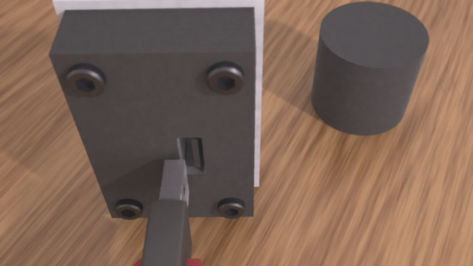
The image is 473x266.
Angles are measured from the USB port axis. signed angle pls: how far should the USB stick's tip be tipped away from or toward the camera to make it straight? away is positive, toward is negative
-2°
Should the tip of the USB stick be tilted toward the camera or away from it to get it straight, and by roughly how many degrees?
Toward the camera, 2°
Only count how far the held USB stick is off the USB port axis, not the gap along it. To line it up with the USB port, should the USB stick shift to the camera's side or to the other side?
the camera's side
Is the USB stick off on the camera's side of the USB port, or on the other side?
the other side
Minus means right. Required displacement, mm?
-2.8 mm
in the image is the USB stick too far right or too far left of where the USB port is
too far left
